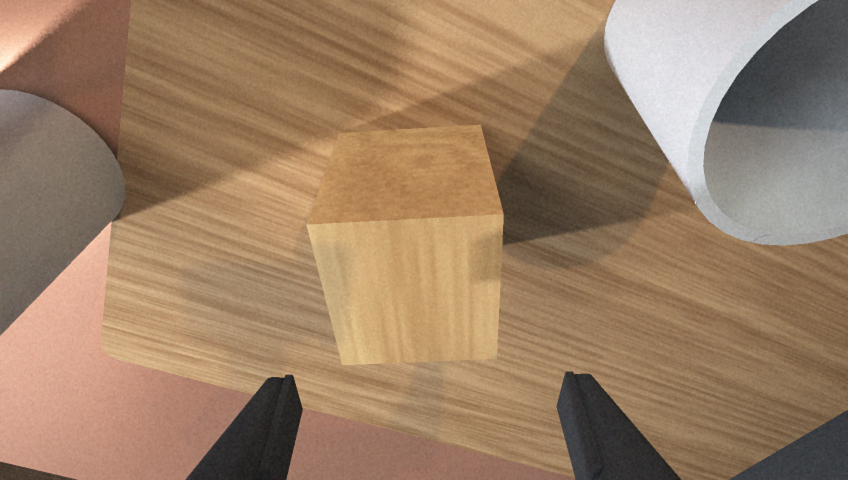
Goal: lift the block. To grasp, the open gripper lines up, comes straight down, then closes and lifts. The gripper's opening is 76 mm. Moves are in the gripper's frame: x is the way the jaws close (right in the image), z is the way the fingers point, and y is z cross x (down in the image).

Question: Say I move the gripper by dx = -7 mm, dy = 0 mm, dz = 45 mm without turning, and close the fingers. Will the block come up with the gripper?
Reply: Yes

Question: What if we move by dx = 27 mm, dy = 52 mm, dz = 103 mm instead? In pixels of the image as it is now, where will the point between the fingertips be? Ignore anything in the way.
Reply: (477, 285)

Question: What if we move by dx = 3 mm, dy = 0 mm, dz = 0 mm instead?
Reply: (440, 390)
